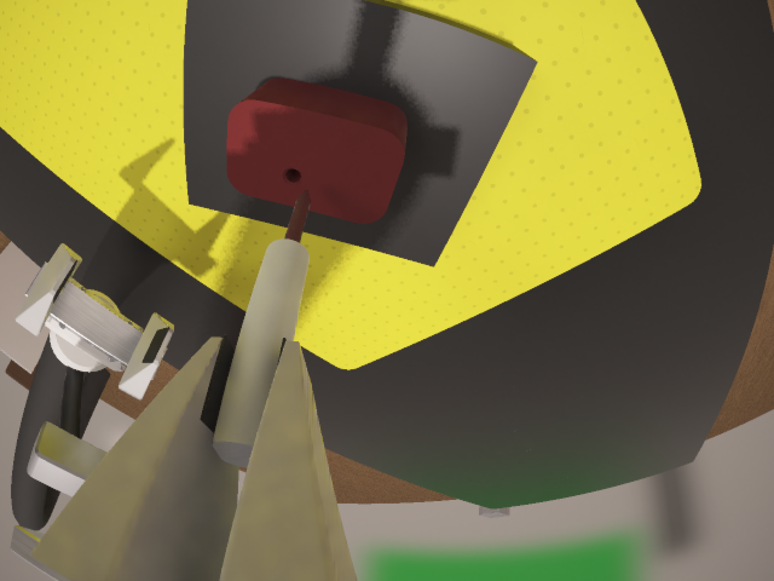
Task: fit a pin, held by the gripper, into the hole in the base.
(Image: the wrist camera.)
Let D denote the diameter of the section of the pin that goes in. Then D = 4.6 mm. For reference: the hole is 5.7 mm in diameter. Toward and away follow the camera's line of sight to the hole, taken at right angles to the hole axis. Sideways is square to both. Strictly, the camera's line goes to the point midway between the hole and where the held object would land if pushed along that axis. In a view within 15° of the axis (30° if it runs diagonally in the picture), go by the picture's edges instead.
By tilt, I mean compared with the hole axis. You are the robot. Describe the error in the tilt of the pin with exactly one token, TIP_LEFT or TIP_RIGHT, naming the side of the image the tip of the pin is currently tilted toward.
TIP_LEFT
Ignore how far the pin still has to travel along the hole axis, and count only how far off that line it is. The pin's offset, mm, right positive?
6.6 mm
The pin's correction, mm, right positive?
-6.6 mm
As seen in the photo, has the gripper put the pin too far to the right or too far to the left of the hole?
It has put it too far to the right.
